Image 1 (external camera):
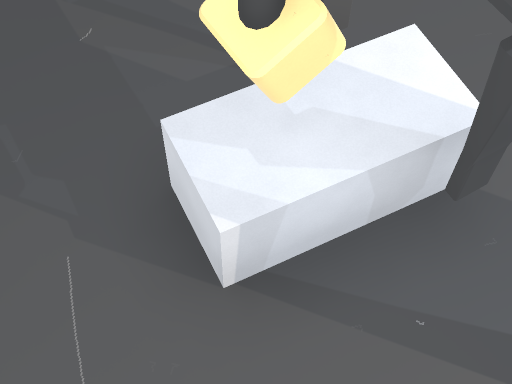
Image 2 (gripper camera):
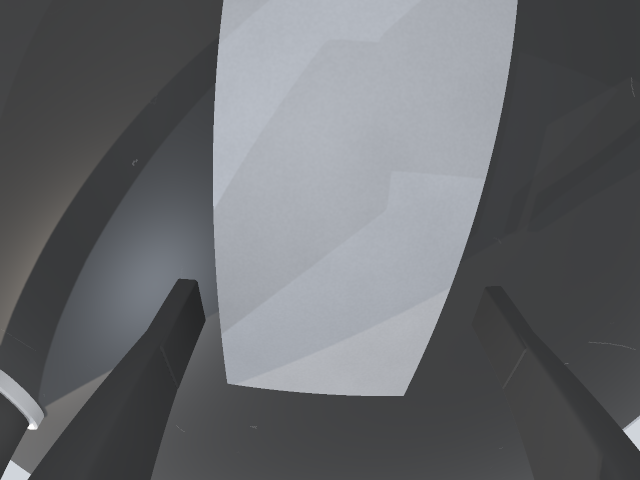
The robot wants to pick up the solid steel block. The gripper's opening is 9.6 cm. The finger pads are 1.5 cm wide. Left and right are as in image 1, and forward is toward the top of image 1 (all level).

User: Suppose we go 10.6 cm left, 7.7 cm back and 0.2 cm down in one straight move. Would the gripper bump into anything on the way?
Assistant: No
